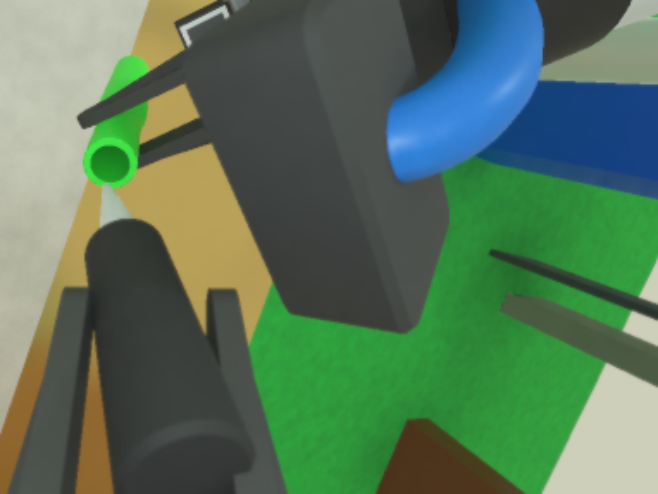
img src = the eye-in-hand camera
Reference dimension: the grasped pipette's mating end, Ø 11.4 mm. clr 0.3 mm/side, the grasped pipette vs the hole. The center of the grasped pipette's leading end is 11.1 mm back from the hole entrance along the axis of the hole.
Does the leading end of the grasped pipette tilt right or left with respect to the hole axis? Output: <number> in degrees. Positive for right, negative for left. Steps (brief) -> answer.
Leading end at (106, 186)
50 mm back along its center line: (137, 297)
If it were straight, that would be at (80, 301)
The difference has a component of 54.8 px right
At about 5.6 px/mm, that's 54.8 / 5.6 = 9.8 mm
Its tail end leans asin(9.8 / 50) = 11° that way, so its leading end points left
Answer: -11
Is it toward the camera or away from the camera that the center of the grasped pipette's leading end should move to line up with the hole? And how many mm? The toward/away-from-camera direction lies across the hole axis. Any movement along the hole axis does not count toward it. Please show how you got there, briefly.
Leading end at (106, 186), hole at (110, 164)
Gap along the axis ≈ 11.1 mm
Pushed straight in, it lands at (110, 171)
Its miss has a component of 7.3 px away from the camera
Scale that way ≈ 3.1 px/mm
Offset = 7.3 / 3.1 = 2.4 mm
Answer: Toward, 2.4 mm
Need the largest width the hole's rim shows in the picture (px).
40 px
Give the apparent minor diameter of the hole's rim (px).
37 px
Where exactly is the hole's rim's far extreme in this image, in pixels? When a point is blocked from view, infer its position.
(105, 181)
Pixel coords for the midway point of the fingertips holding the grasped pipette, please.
(149, 295)
